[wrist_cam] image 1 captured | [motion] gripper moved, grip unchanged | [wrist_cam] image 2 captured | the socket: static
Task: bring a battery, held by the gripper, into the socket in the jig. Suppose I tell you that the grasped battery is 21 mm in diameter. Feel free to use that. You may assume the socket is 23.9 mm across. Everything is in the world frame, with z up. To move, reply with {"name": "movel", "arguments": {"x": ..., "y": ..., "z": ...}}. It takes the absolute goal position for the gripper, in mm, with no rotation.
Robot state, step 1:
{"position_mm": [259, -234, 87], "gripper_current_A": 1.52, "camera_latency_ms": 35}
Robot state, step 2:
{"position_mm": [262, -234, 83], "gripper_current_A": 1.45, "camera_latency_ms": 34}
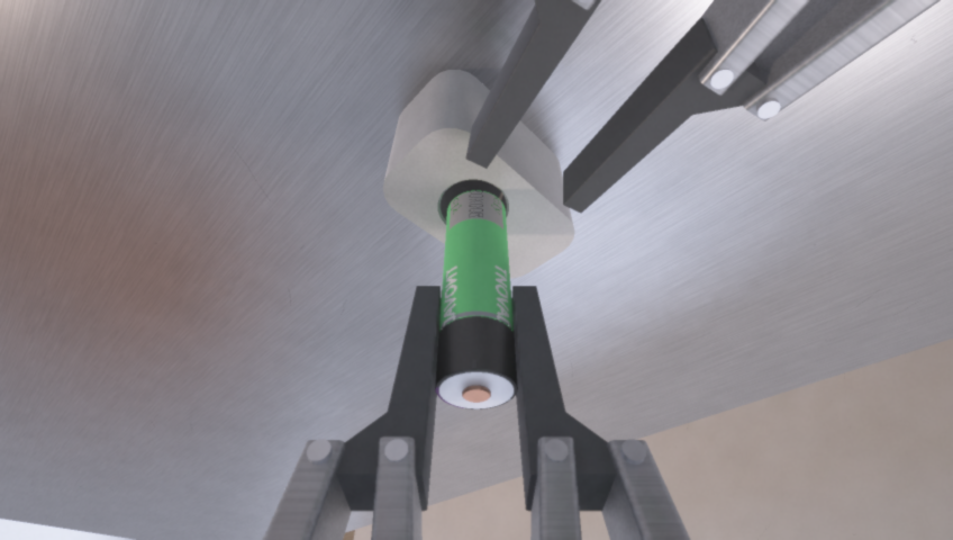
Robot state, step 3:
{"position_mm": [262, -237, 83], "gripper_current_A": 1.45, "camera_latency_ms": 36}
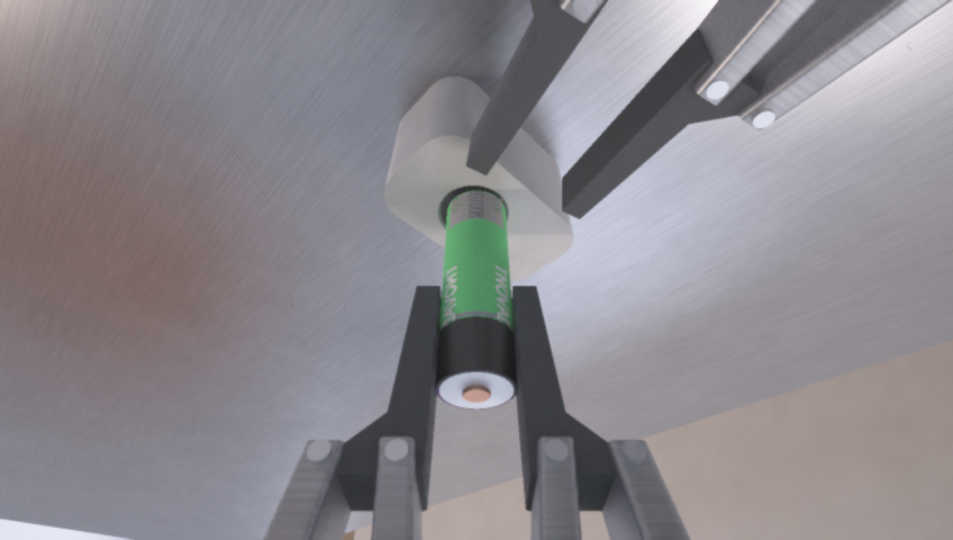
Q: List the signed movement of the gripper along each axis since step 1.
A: [3, -3, -4]

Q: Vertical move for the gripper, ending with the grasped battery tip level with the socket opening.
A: {"name": "movel", "arguments": {"x": 262, "y": -237, "z": 83}}

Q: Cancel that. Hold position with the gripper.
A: {"name": "movel", "arguments": {"x": 262, "y": -237, "z": 83}}
